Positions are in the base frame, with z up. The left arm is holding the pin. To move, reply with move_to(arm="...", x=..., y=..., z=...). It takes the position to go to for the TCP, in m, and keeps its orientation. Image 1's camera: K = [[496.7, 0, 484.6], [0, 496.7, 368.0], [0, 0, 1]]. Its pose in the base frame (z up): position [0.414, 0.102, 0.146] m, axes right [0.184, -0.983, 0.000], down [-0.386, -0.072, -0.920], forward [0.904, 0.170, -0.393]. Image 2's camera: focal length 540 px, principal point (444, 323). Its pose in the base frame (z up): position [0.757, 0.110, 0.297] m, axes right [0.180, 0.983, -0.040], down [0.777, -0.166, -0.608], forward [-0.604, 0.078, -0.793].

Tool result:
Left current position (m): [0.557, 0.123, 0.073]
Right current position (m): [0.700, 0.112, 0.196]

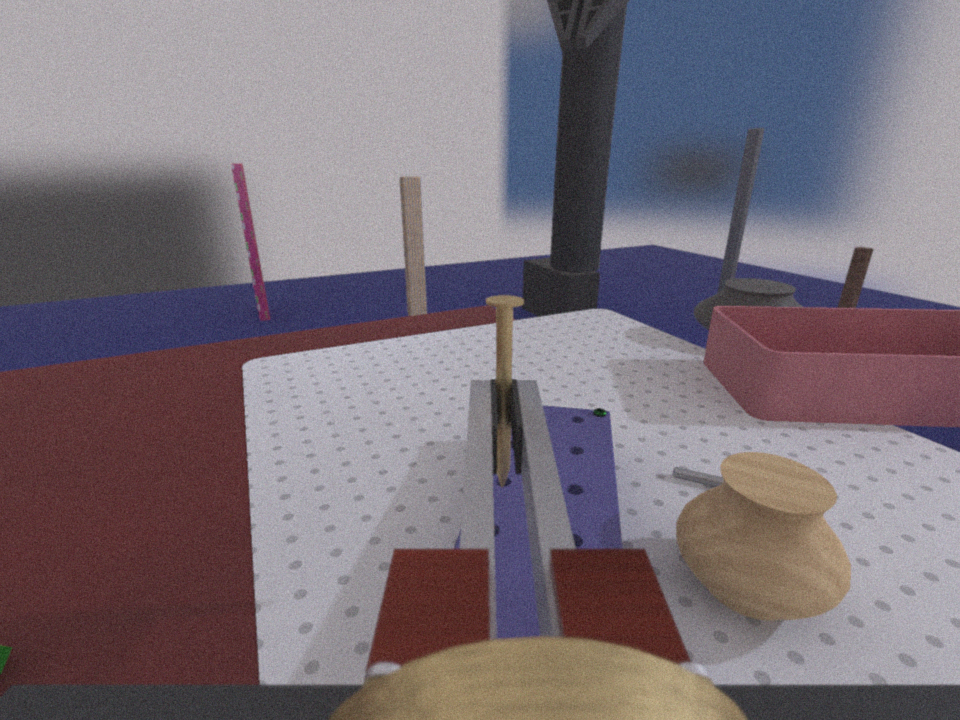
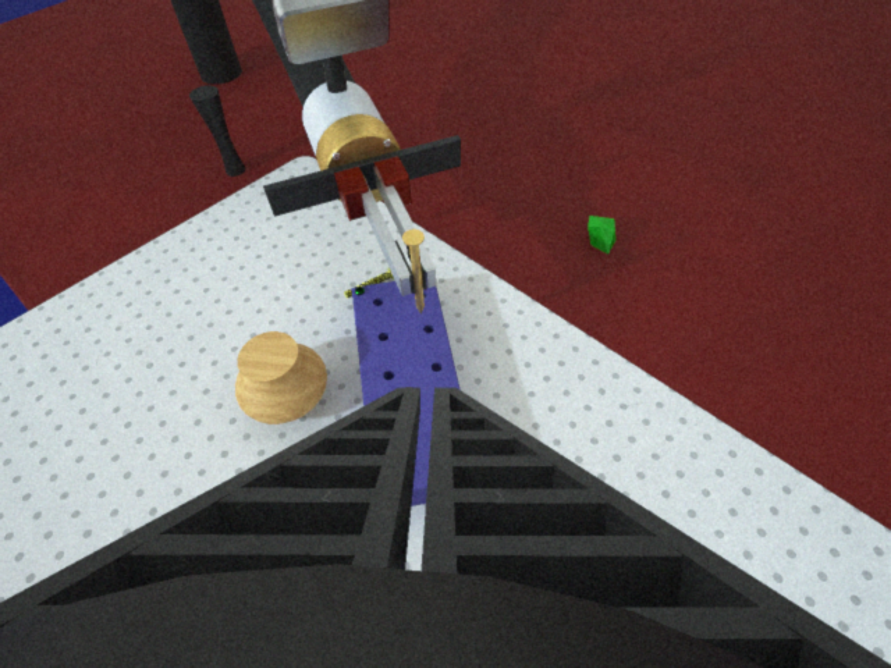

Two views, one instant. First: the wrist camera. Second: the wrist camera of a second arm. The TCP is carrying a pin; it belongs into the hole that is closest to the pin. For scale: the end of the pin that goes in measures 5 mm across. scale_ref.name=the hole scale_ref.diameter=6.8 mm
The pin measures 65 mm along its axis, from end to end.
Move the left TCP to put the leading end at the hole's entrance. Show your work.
Now at [0.557, 0.123, 0.073]
Move by [-0.001, 0.004, -0.018]
x: 0.557 - 0.001 = 0.556
y: 0.123 + 0.004 = 0.127
z: 0.073 - 0.018 = 0.055
Answer: move_to(arm="left", x=0.556, y=0.127, z=0.055)
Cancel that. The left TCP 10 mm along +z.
move_to(arm="left", x=0.557, y=0.123, z=0.083)
